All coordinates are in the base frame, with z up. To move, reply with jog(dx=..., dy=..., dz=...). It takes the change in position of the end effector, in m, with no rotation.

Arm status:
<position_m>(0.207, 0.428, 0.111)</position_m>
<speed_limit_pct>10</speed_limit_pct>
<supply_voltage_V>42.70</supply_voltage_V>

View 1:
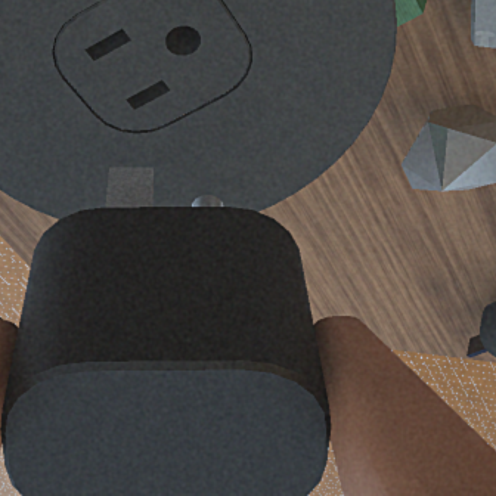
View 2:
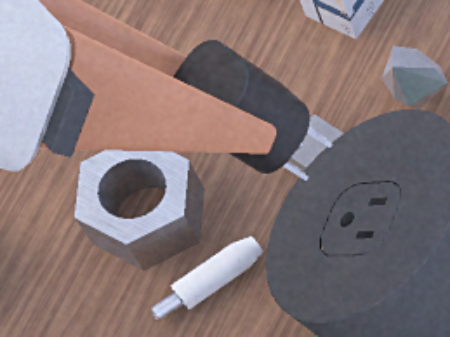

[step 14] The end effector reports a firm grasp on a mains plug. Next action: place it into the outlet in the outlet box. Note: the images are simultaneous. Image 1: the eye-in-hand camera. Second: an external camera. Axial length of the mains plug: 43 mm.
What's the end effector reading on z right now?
0.111 m
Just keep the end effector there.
jog(dx=0.000, dy=0.000, dz=0.000)
